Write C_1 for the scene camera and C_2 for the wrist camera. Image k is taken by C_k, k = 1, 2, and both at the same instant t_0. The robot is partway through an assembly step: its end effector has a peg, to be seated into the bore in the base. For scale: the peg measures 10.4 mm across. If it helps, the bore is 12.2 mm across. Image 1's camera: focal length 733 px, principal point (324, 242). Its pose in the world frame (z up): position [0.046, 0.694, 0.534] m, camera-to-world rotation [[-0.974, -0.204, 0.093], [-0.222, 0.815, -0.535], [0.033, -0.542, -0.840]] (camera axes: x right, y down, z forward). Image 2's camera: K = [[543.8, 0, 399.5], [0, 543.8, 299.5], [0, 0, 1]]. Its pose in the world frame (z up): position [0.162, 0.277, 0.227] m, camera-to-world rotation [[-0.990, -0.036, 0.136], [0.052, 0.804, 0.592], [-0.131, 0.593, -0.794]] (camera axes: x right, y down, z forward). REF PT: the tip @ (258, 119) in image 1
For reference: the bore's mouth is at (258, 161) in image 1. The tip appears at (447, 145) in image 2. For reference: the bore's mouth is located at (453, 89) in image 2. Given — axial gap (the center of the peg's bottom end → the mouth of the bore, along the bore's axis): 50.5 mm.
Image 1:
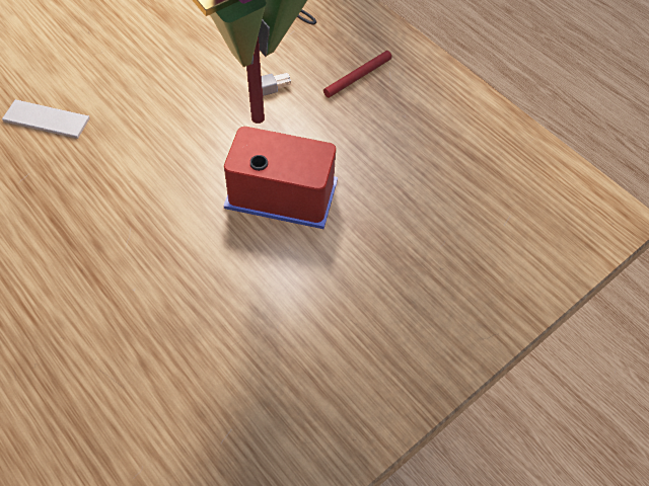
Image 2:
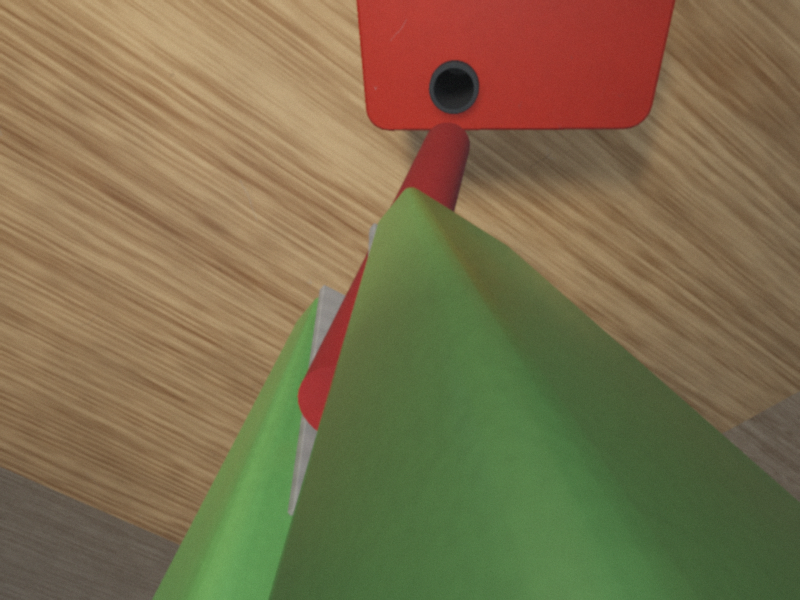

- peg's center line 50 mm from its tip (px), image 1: (253, 67)
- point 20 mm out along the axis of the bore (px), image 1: (257, 145)
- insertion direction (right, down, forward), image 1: [-0.03, 0.54, 0.84]
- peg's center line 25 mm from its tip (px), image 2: (432, 184)
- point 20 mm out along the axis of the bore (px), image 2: (449, 110)
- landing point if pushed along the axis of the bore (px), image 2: (457, 83)
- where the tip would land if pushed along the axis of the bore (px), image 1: (260, 160)
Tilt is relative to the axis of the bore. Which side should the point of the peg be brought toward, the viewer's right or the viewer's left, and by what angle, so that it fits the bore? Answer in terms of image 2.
The viewer's left, 3°
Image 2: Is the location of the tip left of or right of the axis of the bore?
right
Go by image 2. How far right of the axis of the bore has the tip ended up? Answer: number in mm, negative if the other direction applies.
1
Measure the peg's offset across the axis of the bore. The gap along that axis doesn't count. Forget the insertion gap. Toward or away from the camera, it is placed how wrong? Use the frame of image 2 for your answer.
Too much toward the camera
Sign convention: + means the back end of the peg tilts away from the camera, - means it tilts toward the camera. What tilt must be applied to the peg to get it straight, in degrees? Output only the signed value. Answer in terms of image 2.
+4
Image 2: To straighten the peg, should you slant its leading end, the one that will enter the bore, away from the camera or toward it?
toward
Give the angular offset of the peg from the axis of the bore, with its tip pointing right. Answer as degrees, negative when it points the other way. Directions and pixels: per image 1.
1
